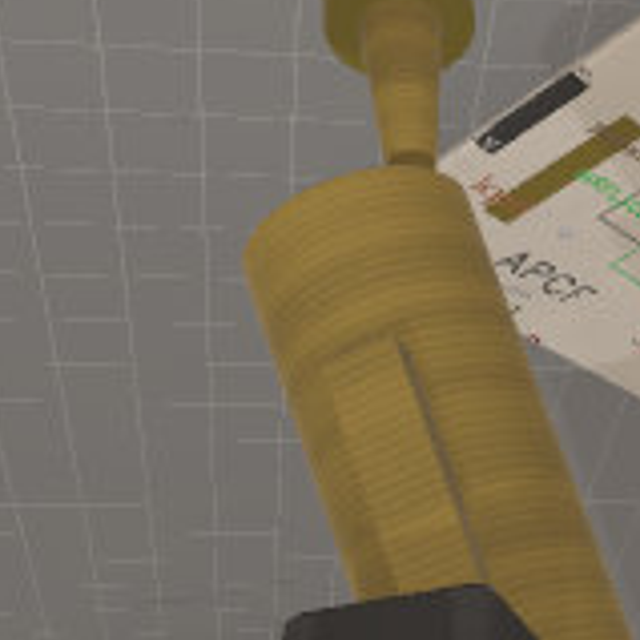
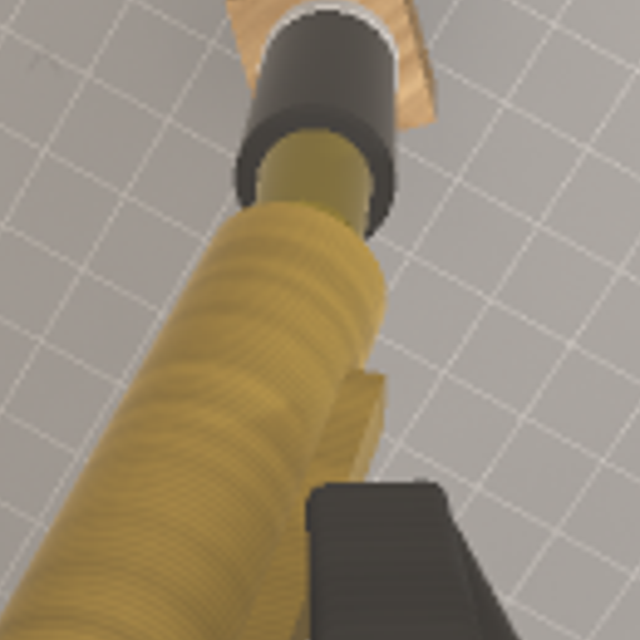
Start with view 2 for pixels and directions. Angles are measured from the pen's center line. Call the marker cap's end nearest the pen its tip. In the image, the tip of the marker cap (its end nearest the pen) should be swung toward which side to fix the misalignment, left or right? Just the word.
left

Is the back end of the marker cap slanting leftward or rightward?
It slants leftward.

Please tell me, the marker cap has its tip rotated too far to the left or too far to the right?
Too far to the right.

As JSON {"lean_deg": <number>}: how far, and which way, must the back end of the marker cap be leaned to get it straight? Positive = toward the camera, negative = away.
{"lean_deg": 12}

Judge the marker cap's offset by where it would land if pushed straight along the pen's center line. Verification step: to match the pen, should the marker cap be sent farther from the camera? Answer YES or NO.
YES

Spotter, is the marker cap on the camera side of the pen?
Yes

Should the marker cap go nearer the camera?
No
